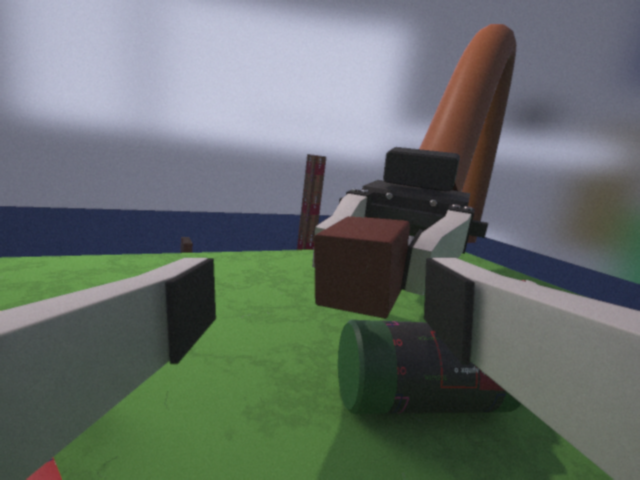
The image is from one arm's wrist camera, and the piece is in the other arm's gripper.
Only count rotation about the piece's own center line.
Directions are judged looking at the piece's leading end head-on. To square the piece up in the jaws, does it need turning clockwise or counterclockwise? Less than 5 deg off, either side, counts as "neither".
Clockwise
